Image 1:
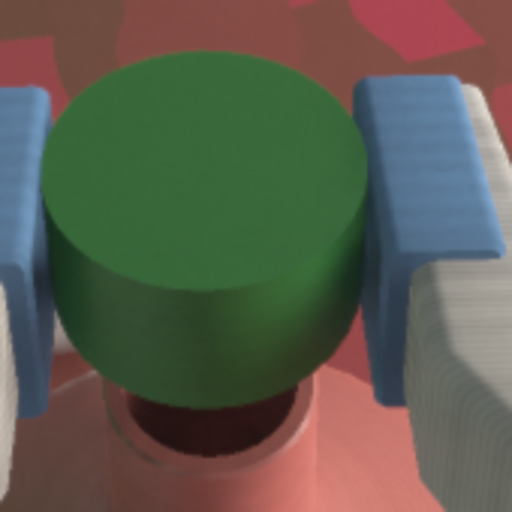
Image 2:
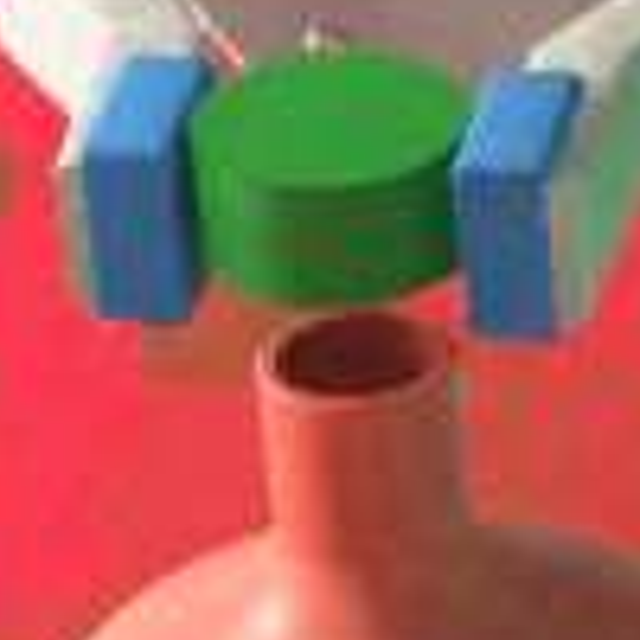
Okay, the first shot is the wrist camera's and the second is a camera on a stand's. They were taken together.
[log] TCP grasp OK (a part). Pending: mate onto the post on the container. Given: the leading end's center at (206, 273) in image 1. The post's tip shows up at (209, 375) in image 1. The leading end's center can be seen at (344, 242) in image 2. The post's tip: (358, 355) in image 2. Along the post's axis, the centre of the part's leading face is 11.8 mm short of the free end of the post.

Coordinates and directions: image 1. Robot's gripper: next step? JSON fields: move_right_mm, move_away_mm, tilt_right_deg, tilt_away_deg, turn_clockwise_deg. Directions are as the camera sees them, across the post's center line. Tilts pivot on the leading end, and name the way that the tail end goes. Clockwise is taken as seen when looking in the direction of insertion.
{"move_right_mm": 0.0, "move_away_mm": -0.4, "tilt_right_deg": 0, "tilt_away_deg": 0, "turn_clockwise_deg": 0}
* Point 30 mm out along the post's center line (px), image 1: (202, 103)
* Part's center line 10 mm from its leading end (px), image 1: (204, 181)
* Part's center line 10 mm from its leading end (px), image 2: (333, 142)
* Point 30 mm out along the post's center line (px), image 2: (325, 56)
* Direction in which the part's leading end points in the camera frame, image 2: [0.00, 0.82, 0.58]
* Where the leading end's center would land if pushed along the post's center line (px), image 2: (357, 357)
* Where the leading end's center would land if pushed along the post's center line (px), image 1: (209, 371)
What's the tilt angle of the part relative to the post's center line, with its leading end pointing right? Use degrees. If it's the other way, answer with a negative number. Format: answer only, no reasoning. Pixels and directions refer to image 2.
0
